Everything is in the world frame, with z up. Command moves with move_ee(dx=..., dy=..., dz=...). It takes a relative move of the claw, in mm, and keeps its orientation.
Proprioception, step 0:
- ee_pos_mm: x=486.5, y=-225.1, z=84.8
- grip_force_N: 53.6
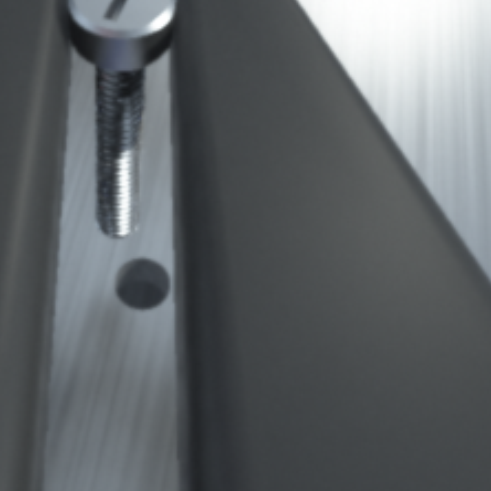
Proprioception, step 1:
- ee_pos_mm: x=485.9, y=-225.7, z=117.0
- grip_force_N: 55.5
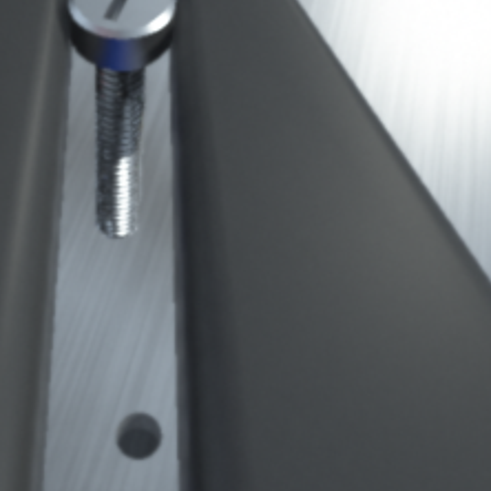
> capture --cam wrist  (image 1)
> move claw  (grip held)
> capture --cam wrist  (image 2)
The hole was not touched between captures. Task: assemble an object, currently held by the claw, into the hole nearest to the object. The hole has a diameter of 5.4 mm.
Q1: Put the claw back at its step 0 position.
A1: move_ee(dx=0.6, dy=0.6, dz=-32.2)
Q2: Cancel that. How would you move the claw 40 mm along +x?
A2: move_ee(dx=40.0, dy=0.0, dz=0.0)
